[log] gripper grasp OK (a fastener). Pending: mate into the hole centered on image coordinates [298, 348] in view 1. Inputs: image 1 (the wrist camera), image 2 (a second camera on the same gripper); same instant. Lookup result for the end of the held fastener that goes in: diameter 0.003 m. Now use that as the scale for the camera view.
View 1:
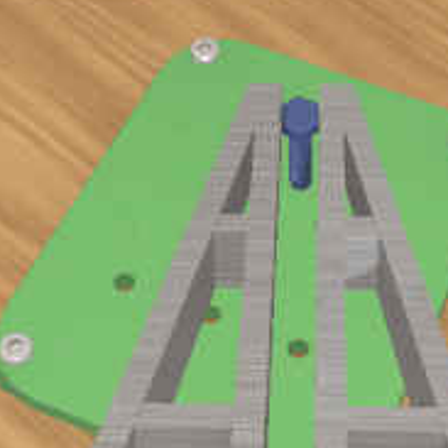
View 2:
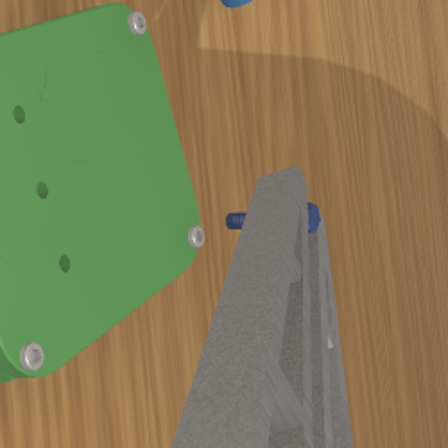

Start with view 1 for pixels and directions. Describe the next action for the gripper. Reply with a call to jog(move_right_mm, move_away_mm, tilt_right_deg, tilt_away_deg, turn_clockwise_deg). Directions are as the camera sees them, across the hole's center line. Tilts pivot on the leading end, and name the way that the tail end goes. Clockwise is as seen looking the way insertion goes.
jog(-0.3, -6.2, 0, 7, 0)
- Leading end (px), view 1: [300, 181]
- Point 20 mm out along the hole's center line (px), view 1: [298, 273]
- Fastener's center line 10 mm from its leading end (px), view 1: [300, 142]
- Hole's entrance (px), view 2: [64, 263]
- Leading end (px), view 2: [229, 221]
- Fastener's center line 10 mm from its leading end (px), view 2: [278, 218]
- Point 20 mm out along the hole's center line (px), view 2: [157, 252]
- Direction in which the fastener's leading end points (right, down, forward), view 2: [-0.86, 0.05, 0.50]
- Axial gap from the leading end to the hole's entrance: 32.3 mm
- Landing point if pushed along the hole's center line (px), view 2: [78, 241]
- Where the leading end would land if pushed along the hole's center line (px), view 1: [300, 311]

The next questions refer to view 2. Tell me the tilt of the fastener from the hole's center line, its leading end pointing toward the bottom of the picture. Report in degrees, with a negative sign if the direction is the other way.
-4
